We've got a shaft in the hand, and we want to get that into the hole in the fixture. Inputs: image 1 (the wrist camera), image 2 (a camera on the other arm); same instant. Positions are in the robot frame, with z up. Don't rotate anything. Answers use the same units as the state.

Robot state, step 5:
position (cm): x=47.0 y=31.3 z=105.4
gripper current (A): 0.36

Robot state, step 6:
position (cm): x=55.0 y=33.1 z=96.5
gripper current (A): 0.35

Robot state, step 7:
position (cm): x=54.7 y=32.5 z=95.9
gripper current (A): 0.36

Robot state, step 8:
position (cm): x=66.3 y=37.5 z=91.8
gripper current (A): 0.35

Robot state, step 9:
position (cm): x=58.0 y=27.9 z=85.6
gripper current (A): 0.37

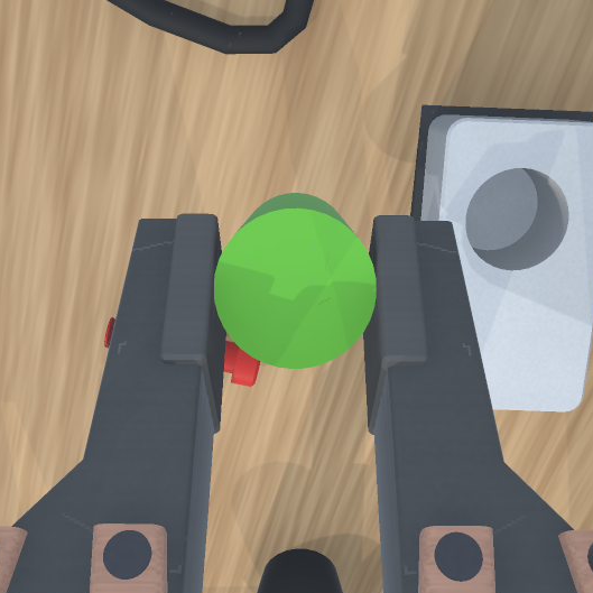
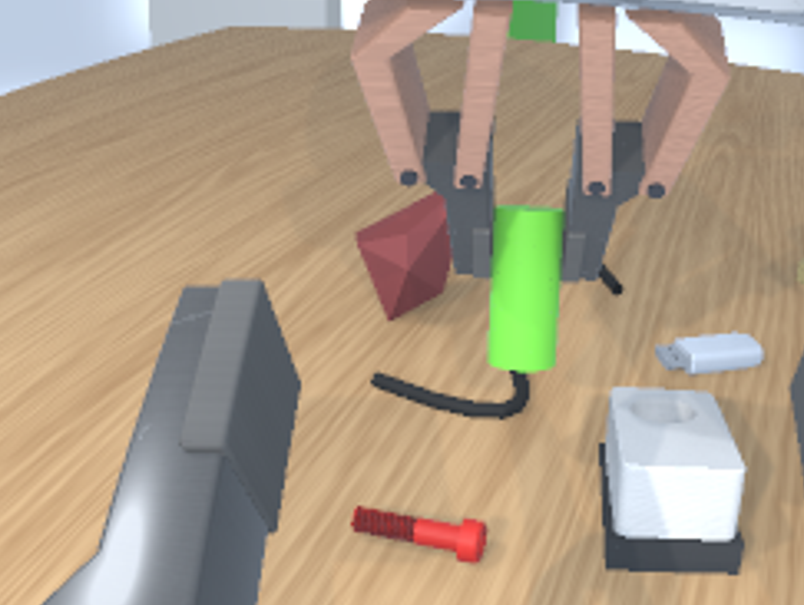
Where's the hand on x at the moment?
58.0

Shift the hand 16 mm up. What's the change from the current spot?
x=0.0 y=0.0 z=1.6

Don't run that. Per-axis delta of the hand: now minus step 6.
x=3.0 y=-5.2 z=-10.9
